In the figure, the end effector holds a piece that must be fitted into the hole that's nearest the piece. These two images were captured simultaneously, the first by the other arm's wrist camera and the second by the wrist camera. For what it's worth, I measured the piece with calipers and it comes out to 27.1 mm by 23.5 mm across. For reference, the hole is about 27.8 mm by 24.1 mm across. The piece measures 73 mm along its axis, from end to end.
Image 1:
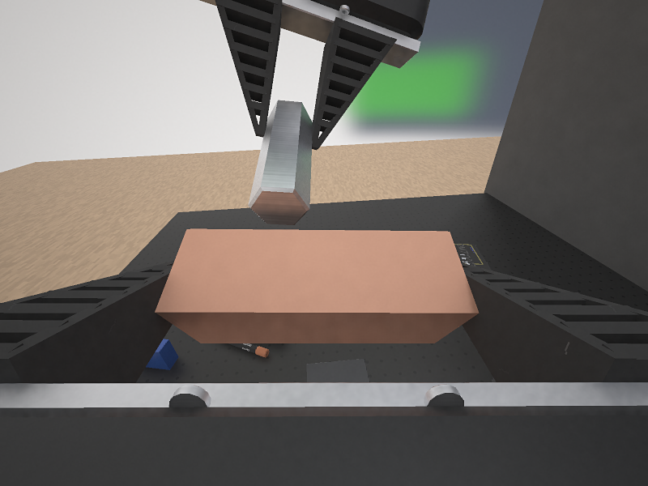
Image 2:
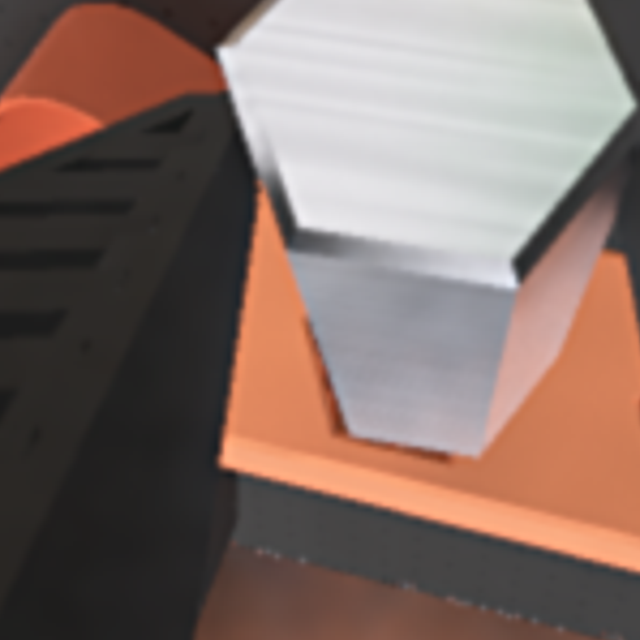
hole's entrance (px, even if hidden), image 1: x=267, y=253
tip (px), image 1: x=278, y=209
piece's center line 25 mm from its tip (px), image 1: x=283, y=172
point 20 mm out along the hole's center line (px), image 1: x=273, y=215
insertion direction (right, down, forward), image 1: [0.00, 0.82, -0.57]
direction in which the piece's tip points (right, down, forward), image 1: [0.01, 0.82, -0.58]
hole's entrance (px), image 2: x=416, y=345
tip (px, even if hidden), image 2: x=433, y=337
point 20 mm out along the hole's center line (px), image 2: x=415, y=308
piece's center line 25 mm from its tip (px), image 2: x=433, y=278
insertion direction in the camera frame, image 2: [-0.01, 0.43, 0.90]
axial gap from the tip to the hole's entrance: 21.2 mm
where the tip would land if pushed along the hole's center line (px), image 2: x=432, y=373
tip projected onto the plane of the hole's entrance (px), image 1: x=273, y=249

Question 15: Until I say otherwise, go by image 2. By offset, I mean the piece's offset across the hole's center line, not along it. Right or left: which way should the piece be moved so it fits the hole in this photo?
left

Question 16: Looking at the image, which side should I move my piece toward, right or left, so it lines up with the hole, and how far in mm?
Left, 2.0 mm

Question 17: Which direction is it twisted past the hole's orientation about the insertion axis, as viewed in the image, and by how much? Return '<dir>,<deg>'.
counterclockwise,4

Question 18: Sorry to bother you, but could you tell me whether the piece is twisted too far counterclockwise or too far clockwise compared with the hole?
Counterclockwise

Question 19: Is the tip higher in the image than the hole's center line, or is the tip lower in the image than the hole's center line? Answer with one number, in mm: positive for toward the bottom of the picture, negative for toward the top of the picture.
3.4
